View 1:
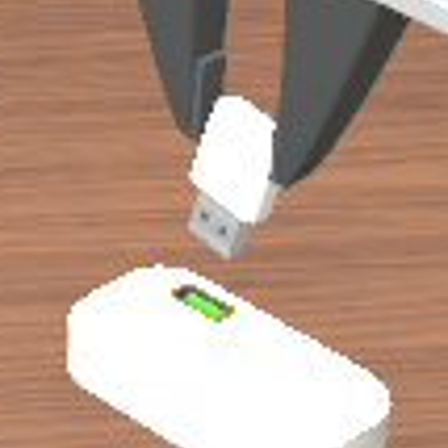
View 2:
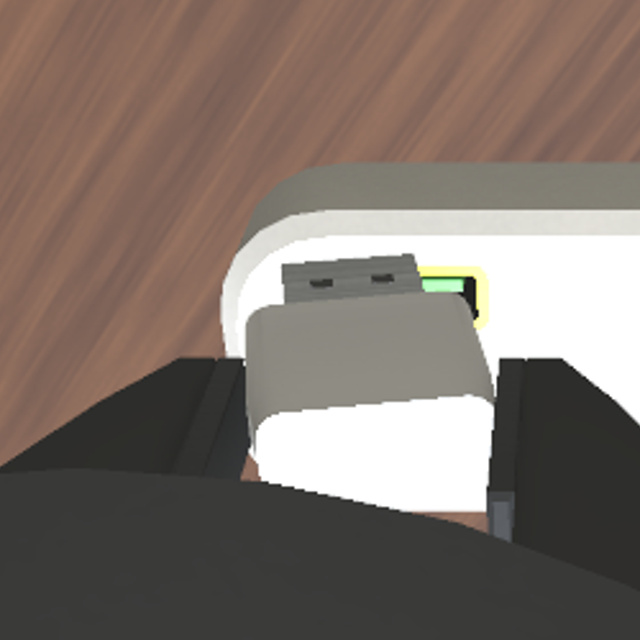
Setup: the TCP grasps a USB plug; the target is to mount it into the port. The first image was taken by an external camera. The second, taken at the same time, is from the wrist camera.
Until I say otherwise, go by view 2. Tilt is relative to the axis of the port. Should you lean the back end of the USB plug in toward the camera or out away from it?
away
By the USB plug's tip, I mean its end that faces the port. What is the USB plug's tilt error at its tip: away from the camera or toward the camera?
The tip is off by 7° away from the camera.
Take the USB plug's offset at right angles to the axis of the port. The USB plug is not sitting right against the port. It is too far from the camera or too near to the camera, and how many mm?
Too near to the camera, by 5.6 mm.
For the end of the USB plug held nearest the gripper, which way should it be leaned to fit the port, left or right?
left
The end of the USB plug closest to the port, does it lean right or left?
It leans left.
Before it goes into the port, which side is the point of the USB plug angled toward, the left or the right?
It's angled toward the left.
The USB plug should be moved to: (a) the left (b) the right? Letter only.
b
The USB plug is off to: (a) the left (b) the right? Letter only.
a
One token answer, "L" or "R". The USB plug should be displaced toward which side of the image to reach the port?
R
